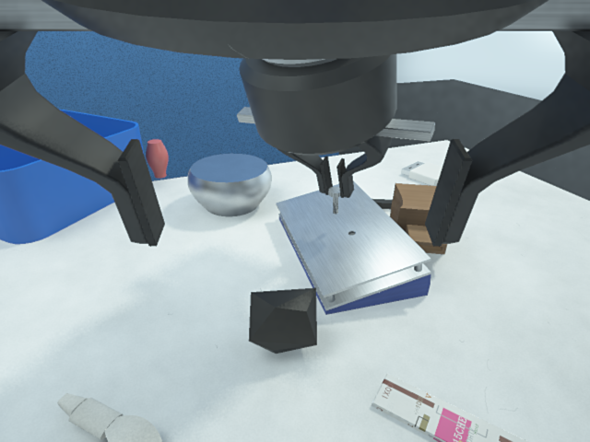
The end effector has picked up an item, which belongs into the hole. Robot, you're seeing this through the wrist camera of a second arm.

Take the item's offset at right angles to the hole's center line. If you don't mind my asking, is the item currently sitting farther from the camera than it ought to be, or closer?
farther
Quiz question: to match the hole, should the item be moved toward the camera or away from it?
Toward it
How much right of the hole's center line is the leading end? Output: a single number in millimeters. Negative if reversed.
-9.4
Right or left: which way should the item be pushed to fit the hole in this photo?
It should be pushed to the right.
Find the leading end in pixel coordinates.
(335, 212)
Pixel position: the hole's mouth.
(351, 232)
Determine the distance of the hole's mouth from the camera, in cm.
27.2 cm
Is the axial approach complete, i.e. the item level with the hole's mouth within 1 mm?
No
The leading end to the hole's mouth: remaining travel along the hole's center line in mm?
11.9 mm
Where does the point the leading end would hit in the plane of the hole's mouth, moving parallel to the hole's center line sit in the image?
(337, 226)
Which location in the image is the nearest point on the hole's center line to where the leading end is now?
(350, 219)
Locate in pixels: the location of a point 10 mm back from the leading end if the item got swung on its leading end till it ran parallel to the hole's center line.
(333, 200)
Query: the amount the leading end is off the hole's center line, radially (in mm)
14.0 mm
